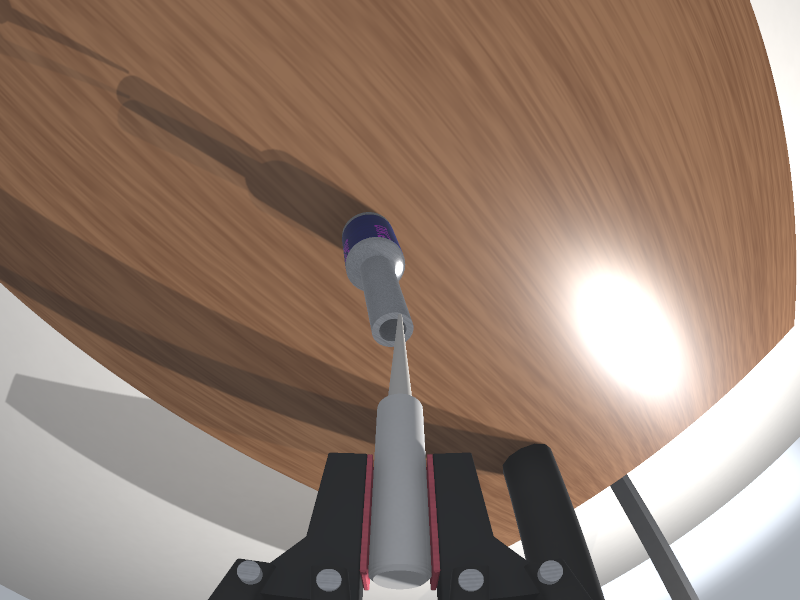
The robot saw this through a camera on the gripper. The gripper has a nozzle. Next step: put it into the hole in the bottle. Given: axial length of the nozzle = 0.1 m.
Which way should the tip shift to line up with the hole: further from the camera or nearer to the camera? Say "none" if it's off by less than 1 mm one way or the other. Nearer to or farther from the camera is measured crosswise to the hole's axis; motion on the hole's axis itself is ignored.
Further
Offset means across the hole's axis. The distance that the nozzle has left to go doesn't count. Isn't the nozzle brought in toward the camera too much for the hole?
Yes
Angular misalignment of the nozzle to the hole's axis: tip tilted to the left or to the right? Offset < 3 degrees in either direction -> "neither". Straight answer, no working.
Right
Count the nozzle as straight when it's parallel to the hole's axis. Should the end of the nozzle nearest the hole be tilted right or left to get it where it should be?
left
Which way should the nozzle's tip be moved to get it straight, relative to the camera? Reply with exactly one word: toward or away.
toward
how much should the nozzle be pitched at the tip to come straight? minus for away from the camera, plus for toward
+4°
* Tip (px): x=400, y=315
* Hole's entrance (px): x=392, y=330
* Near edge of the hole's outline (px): x=389, y=319
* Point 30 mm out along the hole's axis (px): x=407, y=382
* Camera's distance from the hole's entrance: 16.3 cm
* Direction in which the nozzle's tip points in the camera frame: [0.00, -0.50, 0.87]
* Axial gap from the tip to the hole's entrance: 1.9 mm
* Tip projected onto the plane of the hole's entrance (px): x=399, y=312
